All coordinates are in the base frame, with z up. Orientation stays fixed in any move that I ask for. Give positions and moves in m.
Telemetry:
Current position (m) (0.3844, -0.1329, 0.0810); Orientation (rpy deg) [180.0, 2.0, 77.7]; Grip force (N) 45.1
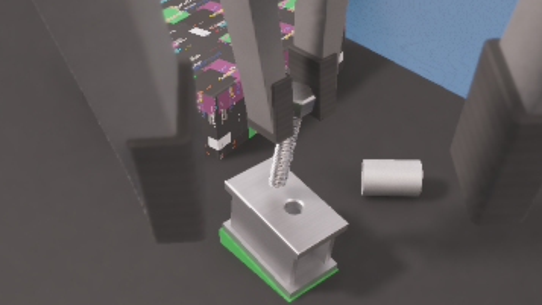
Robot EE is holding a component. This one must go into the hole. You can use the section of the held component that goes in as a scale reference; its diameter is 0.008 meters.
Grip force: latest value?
45.1 N

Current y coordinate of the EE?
-0.1329

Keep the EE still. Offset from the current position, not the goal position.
(0.0000, 0.0000, 0.0000)
